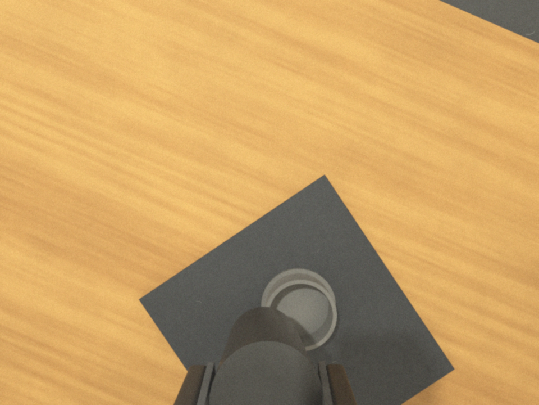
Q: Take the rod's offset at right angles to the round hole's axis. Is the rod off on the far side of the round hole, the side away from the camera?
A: Yes
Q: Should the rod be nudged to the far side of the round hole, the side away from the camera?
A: No
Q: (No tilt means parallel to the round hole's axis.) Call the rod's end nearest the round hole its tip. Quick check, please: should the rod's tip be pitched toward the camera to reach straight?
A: Yes
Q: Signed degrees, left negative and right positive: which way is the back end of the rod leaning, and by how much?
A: +3°
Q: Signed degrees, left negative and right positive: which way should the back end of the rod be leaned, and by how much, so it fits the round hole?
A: -3°
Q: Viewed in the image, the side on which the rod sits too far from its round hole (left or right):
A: Left
